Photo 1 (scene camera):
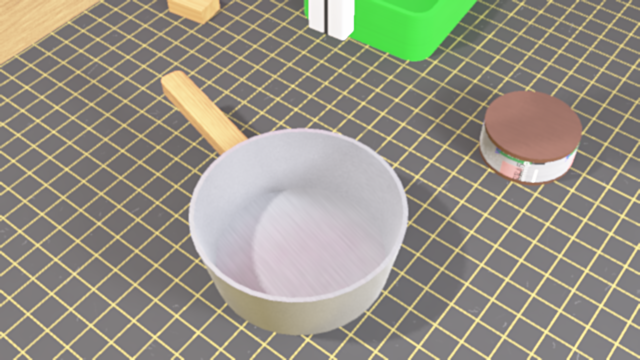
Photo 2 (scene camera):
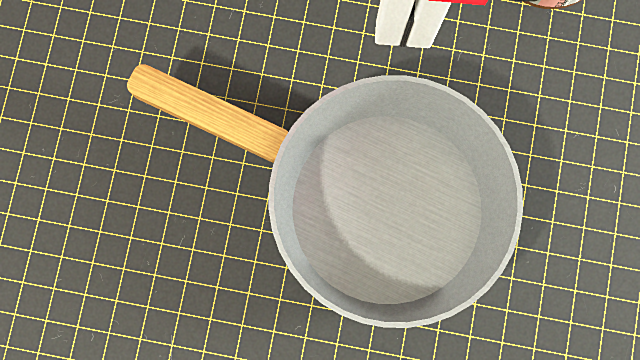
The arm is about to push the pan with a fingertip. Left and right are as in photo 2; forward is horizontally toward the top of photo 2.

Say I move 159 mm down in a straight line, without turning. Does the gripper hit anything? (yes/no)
yes
